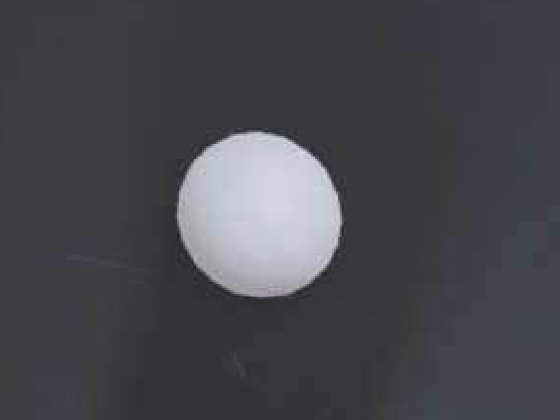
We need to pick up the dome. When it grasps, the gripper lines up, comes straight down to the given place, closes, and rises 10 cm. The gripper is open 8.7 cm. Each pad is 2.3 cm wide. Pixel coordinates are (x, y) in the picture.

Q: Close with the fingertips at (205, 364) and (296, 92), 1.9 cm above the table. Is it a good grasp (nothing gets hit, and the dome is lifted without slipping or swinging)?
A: No
